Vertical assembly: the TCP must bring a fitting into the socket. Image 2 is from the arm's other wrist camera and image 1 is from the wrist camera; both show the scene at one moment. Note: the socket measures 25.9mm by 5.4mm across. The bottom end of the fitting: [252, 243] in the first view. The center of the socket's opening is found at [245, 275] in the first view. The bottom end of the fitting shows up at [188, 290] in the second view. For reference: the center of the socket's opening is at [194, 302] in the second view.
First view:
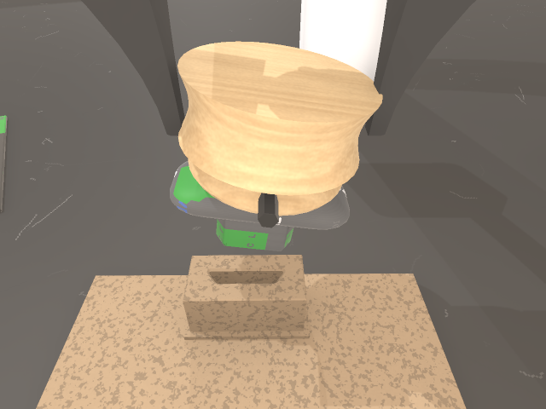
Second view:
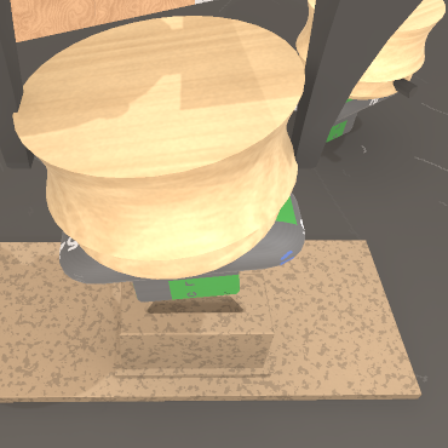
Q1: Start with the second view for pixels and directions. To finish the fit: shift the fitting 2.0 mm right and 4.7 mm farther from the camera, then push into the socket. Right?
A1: Not yet. Swing the fitting's back end 9° right, pivoting on its tip. Then make that move, and slide it straight in.
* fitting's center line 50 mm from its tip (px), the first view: [276, 106]
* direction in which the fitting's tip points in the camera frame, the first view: [-0.15, 0.76, 0.63]
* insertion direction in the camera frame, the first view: [0.00, 0.77, 0.64]
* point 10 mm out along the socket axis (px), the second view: [197, 280]
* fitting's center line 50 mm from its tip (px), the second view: [160, 124]
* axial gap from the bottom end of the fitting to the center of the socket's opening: 11.3 mm
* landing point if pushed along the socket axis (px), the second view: [185, 316]
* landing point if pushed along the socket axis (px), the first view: [253, 265]
